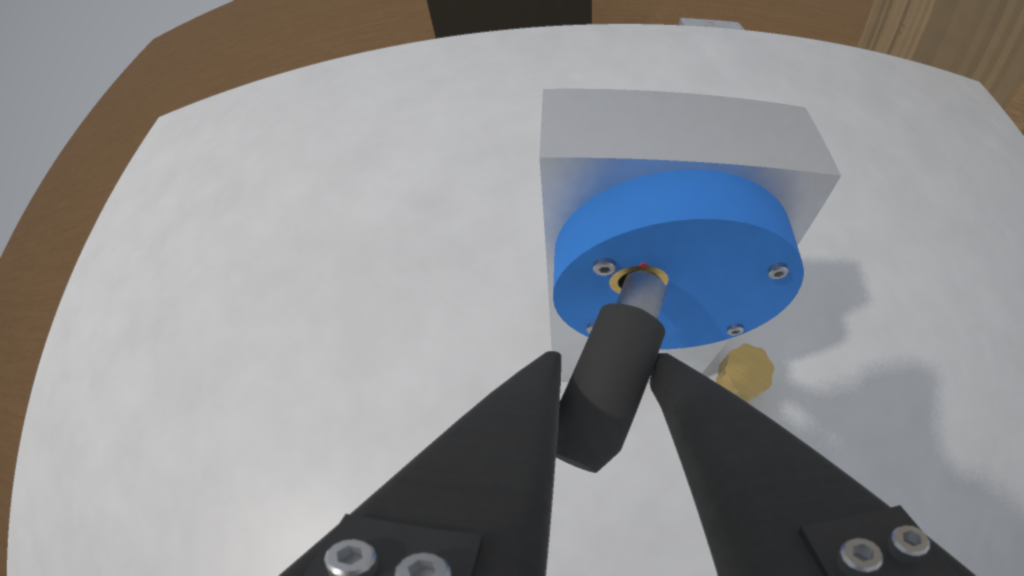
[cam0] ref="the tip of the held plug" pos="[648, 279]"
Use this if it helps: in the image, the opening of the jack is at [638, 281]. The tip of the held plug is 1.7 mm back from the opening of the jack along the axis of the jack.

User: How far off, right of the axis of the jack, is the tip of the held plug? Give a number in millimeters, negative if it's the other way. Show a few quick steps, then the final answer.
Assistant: Tip at [648, 279], jack at [638, 281]
Gap along the axis ≈ 1.7 mm
Pushed straight in, it lands at [647, 274]
Its miss has a component of 9.5 px right
Scale that way ≈ 3.53 px/mm
Offset = 9.5 / 3.53 = 2.7 mm
So: +2.7
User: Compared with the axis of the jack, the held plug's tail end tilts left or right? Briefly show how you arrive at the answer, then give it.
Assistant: Tip at [648, 279]
50 mm back along its center line: [578, 451]
If it were straight, that would be at [657, 465]
The difference has a component of 78.6 px left
At about 4.27 px/mm, that's 78.6 / 4.27 = 18.4 mm
Its tail end leans asin(18.4 / 50) = 22° that way, so its tip points right
So: Left
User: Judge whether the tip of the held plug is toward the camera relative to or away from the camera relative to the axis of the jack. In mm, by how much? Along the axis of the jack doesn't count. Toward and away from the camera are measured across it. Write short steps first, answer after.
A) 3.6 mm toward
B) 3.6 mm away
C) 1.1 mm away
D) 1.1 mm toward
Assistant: Tip at [648, 279], jack at [638, 281]
Gap along the axis ≈ 1.7 mm
Pushed straight in, it lands at [647, 274]
Its miss has a component of 6.7 px toward the camera
Scale that way ≈ 1.85 px/mm
Offset = 6.7 / 1.85 = 3.6 mm
So: A
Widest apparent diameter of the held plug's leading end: 30 px
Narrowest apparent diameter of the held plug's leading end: 16 px
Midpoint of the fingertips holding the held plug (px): [606, 370]
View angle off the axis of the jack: 59 degrees
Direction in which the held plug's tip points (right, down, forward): [0.43, -0.81, 0.39]
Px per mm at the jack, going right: 3.5
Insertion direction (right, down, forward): [0.08, -0.86, 0.50]
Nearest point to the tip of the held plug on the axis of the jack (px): [639, 287]
